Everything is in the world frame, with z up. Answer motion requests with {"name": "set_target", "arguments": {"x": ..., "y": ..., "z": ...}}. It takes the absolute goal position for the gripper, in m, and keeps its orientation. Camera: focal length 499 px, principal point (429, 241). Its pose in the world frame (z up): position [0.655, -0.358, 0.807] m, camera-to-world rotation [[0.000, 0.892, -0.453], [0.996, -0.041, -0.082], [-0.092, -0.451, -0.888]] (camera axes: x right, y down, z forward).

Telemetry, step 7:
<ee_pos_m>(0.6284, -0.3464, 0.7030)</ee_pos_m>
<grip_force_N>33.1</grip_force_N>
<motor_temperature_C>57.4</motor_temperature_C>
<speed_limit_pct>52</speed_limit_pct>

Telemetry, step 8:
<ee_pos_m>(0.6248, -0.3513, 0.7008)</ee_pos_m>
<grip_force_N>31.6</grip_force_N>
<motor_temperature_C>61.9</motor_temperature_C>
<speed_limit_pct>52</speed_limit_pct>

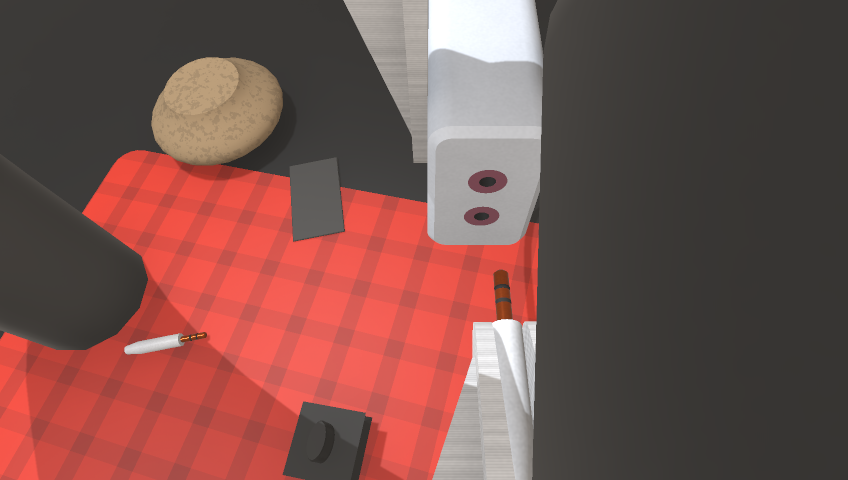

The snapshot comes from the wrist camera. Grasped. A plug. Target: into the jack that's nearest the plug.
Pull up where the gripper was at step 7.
(0.6284, -0.3464, 0.7030)
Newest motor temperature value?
61.9 C
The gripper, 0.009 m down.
{"name": "set_target", "arguments": {"x": 0.6248, "y": -0.3513, "z": 0.6918}}
